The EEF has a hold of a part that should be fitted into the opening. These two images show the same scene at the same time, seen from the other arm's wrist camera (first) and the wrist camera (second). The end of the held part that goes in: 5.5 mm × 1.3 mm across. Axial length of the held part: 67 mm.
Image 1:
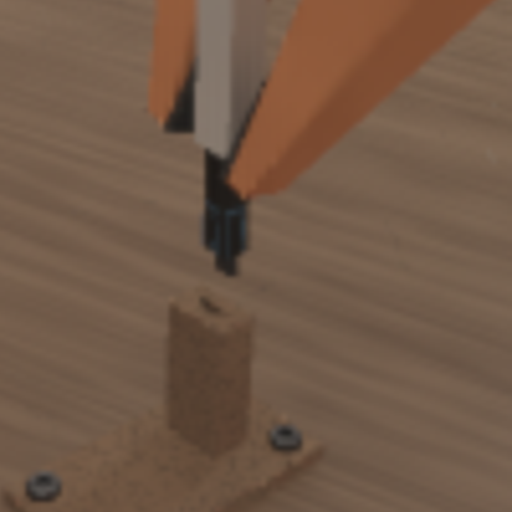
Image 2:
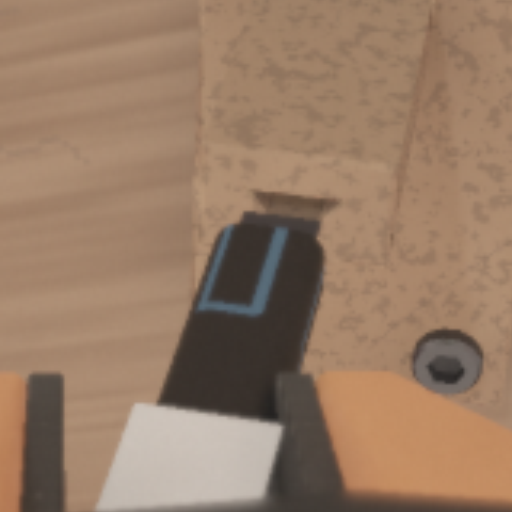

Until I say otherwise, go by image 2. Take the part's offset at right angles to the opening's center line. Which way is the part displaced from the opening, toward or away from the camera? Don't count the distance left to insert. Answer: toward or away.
toward
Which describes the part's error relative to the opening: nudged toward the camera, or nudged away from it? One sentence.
It's nudged toward the camera.
